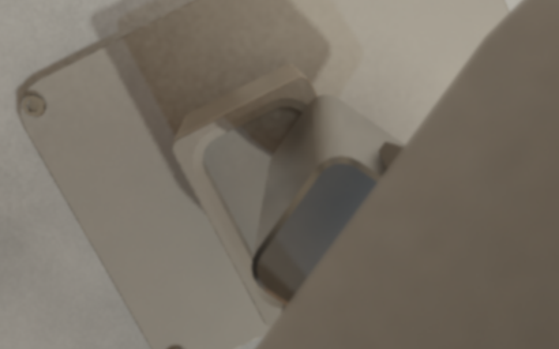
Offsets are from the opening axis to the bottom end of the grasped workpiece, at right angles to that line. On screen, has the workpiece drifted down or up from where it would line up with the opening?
Up

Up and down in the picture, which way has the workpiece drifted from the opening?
Up

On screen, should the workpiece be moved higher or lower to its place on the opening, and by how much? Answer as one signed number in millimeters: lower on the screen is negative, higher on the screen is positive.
-6.6 mm

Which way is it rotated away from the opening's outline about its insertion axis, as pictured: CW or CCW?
CCW

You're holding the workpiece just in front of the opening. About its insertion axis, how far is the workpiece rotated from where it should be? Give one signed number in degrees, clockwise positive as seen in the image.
-29°

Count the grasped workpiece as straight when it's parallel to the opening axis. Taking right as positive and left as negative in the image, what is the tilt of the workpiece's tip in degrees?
4°

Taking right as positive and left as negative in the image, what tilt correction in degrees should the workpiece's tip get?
-4°

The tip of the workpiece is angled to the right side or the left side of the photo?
It is angled to the right side.

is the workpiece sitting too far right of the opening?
yes

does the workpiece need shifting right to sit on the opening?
no
